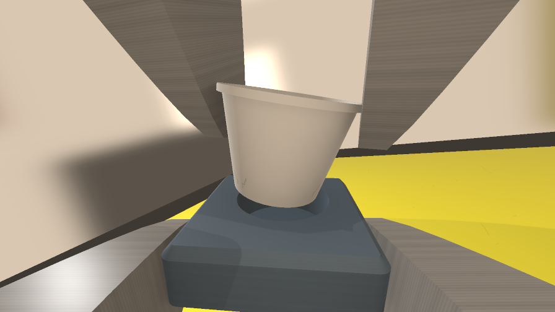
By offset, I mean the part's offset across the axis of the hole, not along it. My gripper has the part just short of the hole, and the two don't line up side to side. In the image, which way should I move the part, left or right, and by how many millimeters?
Right, 2.3 mm
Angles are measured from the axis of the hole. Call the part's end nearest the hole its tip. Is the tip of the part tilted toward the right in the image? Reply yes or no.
no
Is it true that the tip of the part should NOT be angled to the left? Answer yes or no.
yes
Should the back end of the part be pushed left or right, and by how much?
Left, 8°
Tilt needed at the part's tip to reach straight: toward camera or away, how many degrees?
Toward, 2°
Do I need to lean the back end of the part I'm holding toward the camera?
No.
